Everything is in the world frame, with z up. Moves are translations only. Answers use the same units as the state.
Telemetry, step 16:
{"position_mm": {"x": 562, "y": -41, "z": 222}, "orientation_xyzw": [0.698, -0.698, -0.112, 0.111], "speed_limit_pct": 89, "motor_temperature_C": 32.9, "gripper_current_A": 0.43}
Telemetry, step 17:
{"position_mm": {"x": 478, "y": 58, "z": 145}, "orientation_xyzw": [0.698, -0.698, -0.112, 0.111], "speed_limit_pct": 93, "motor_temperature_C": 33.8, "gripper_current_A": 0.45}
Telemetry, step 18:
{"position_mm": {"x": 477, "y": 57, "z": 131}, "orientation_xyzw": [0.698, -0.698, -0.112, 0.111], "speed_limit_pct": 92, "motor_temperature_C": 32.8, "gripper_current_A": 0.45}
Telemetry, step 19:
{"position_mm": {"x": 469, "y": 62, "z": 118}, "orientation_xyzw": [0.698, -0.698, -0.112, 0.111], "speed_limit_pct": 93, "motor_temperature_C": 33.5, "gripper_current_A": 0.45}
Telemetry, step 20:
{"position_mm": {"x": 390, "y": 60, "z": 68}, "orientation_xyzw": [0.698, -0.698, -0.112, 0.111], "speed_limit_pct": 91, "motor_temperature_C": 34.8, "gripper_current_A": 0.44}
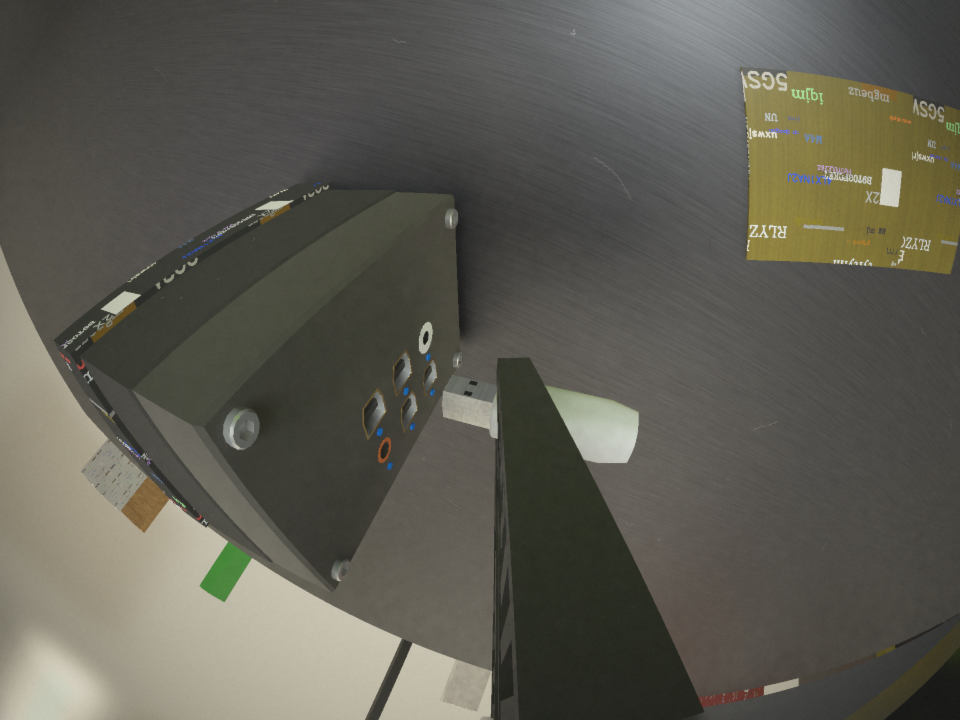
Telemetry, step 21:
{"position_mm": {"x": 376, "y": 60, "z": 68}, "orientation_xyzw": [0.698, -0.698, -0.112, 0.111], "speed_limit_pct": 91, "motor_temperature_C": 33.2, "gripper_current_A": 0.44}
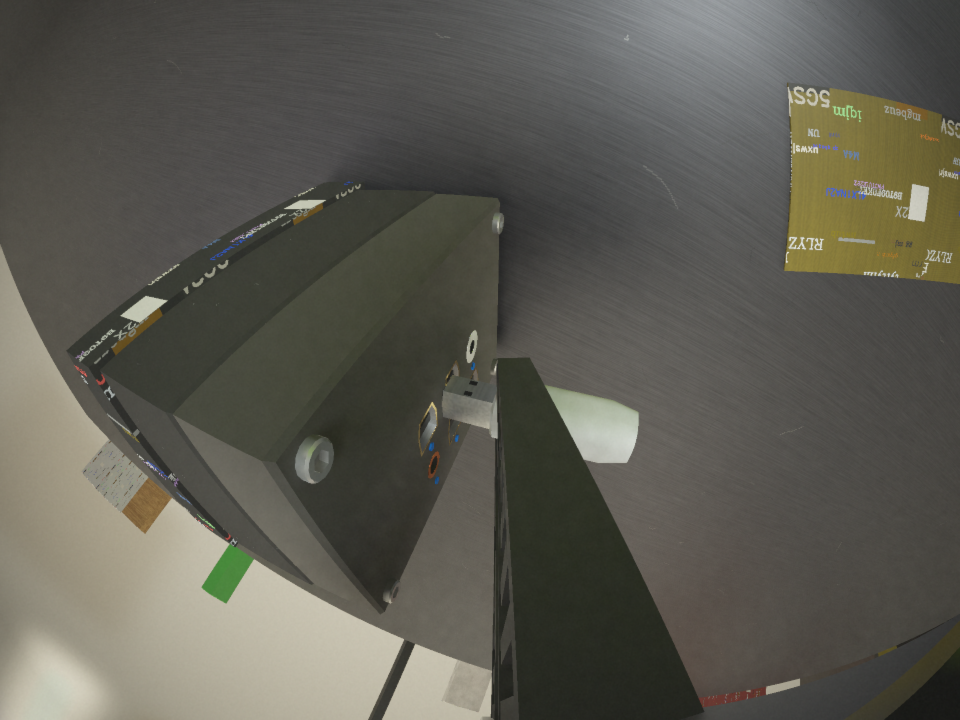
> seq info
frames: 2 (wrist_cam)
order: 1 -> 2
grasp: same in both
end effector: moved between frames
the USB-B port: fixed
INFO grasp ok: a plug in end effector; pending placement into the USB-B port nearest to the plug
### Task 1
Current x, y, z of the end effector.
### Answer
{"x": 376, "y": 60, "z": 68}
